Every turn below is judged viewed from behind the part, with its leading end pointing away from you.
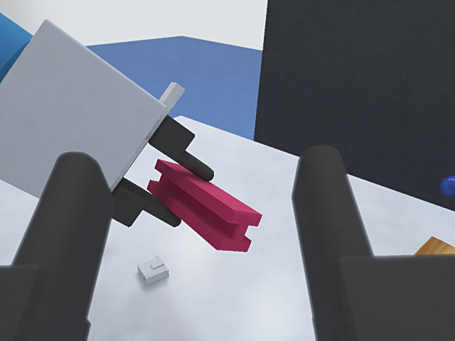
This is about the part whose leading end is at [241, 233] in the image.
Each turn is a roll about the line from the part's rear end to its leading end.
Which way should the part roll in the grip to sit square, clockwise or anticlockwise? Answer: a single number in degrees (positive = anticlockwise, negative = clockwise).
14
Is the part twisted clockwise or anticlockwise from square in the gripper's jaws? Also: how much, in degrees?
Clockwise, 14°
